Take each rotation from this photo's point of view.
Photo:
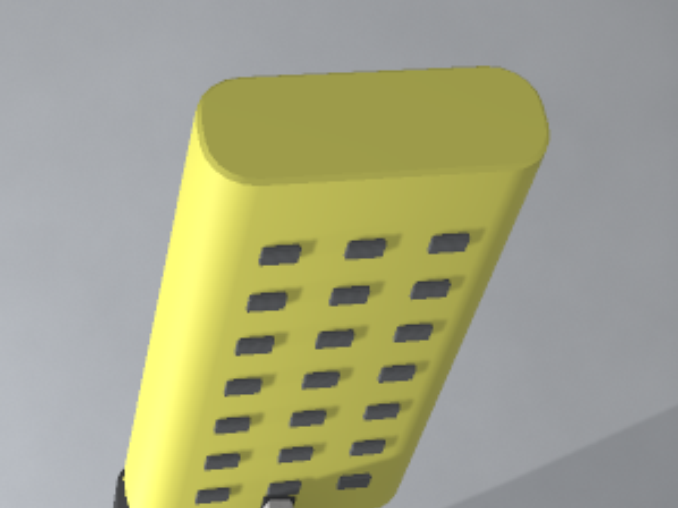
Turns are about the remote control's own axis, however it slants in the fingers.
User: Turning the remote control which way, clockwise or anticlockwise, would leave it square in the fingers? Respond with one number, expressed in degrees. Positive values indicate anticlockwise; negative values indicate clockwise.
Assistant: -7
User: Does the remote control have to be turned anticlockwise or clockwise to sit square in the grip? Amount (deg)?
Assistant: 7° clockwise
